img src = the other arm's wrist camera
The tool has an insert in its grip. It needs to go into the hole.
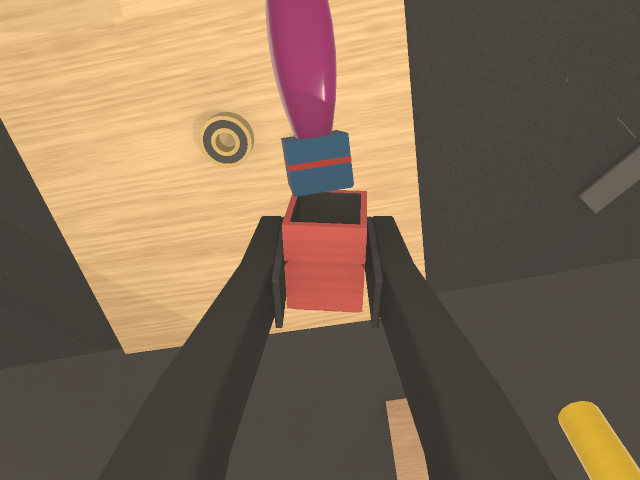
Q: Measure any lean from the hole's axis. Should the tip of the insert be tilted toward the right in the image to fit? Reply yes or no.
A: no

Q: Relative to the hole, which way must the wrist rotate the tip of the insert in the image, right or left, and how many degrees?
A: Left, 7 degrees

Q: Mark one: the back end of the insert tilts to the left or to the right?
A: left

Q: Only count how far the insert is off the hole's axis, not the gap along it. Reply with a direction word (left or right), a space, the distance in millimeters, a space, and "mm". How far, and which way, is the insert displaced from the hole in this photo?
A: left 1.8 mm

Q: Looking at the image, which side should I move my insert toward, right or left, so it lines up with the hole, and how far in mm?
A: Right, 1.8 mm

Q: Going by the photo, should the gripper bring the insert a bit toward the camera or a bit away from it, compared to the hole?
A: A bit away from the camera, 1.0 mm.

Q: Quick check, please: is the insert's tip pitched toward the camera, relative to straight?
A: Yes

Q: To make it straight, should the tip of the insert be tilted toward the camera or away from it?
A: The tip should be tilted 14° away from the camera.
